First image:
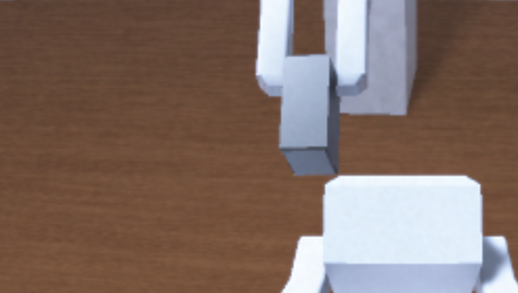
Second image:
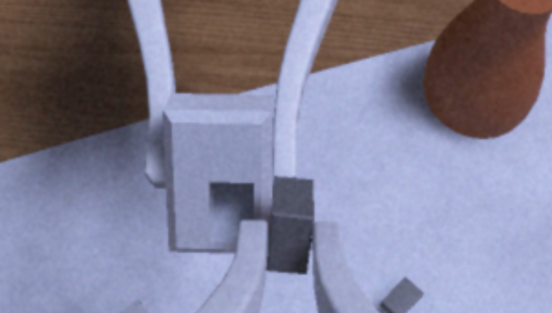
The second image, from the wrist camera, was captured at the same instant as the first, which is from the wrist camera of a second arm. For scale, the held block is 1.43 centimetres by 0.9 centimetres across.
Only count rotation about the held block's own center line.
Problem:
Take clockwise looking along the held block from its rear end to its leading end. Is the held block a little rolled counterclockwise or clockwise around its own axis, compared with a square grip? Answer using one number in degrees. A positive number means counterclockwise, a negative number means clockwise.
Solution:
-5.1
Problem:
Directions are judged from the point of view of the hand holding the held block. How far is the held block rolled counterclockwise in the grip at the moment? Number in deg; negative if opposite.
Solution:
-5.1
